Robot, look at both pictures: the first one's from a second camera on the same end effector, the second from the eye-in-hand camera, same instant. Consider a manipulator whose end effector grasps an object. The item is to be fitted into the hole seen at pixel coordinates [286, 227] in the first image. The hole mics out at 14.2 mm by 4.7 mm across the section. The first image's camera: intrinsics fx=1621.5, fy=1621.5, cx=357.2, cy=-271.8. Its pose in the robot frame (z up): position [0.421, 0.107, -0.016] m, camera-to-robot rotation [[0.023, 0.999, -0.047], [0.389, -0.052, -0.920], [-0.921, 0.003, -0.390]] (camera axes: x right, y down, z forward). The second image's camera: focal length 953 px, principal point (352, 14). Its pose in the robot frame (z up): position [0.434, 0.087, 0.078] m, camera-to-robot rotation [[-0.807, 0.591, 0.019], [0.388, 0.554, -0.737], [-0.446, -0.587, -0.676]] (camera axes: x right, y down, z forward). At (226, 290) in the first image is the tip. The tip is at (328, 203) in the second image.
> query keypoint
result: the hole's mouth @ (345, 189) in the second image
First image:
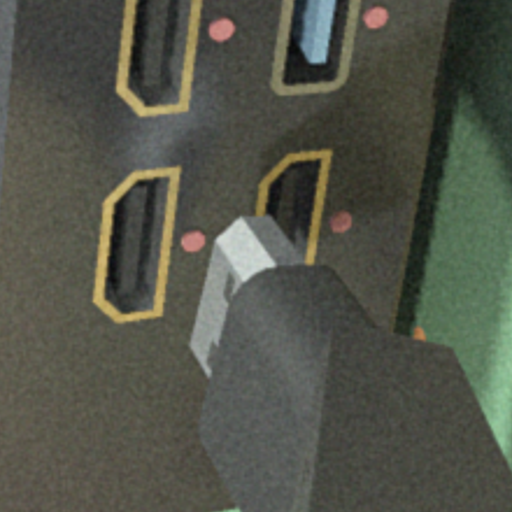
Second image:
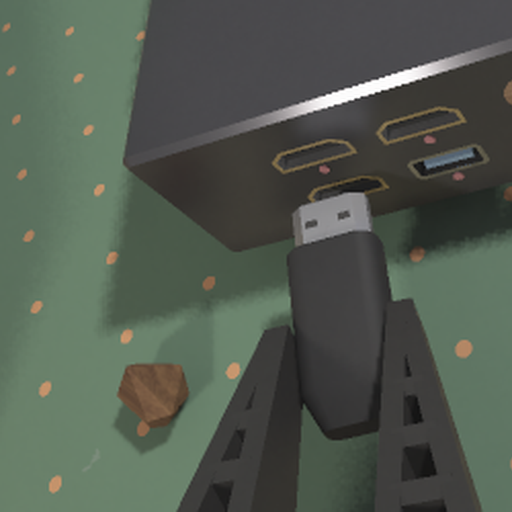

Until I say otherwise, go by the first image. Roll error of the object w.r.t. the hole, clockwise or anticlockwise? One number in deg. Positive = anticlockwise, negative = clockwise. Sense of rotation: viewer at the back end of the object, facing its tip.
-9

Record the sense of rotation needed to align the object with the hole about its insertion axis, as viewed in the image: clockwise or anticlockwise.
anticlockwise

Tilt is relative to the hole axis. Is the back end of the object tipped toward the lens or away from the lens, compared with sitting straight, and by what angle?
Toward the lens, 3°

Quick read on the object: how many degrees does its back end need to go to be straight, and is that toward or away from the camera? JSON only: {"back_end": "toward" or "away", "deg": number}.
{"back_end": "away", "deg": 3}

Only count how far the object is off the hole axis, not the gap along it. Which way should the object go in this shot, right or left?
It should go right.

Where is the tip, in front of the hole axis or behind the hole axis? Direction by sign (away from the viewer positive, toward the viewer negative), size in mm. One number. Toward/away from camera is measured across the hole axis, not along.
-4.0

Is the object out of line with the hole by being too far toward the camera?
Yes

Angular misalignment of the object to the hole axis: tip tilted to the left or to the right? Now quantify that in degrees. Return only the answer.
Left, 7°

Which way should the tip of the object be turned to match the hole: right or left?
Right
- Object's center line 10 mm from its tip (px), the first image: (273, 363)
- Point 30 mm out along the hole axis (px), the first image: (419, 487)
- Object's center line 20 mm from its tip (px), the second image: (342, 308)
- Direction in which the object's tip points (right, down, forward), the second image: [-0.14, -0.76, 0.64]
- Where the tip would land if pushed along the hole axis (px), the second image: (328, 169)
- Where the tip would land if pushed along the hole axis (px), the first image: (201, 233)

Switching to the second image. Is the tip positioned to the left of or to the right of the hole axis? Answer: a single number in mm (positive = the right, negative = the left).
-3.2

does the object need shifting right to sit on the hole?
yes

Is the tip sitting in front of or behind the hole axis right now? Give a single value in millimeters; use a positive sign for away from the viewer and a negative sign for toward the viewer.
-7.3
